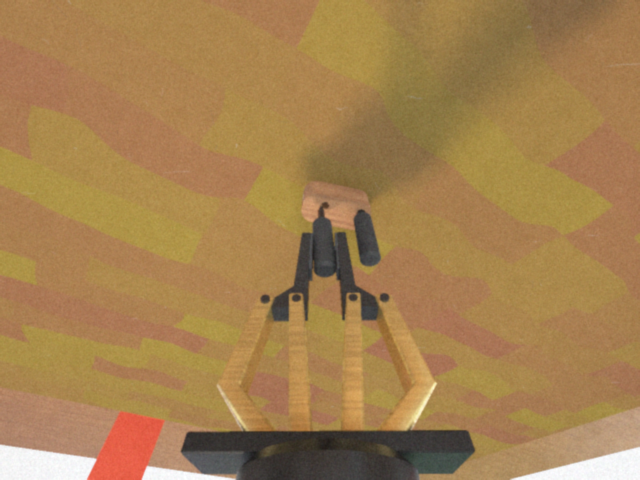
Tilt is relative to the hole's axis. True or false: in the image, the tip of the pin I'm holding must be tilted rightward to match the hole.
True
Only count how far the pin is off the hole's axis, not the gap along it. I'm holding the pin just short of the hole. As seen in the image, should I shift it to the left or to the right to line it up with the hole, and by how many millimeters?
To the right, 3.5 mm
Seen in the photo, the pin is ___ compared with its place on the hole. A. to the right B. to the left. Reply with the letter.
B
